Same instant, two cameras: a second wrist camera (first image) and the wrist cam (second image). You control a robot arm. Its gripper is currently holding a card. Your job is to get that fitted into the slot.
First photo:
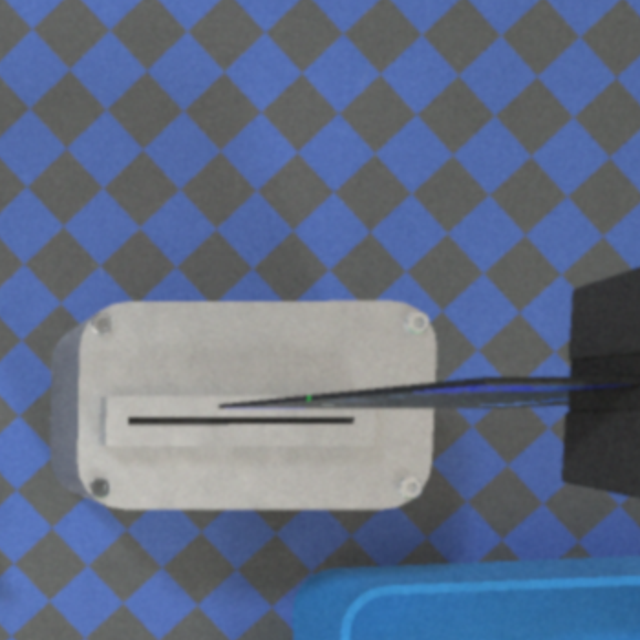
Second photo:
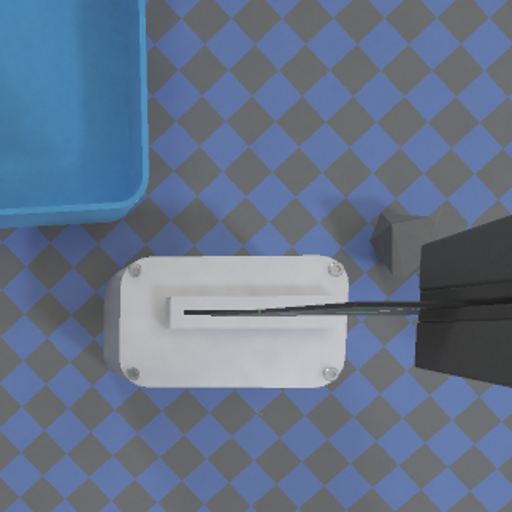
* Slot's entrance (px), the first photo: (240, 420)
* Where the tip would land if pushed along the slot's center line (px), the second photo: (241, 317)
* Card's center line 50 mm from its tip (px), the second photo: (398, 309)
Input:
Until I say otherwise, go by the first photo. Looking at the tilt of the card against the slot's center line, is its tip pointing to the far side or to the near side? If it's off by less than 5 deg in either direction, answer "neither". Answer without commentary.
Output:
neither
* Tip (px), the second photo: (301, 314)
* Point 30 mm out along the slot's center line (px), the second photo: (289, 309)
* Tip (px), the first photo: (359, 406)
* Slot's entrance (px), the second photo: (256, 312)
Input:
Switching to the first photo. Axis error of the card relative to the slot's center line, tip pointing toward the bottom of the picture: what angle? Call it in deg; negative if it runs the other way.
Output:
0
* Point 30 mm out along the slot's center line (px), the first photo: (287, 419)
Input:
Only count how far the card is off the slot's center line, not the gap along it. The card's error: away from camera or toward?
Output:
Away from the camera.
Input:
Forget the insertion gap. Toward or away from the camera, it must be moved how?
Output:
Toward the camera
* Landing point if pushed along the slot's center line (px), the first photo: (263, 411)
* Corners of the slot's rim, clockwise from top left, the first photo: (129, 416), (352, 416), (352, 424), (129, 424)
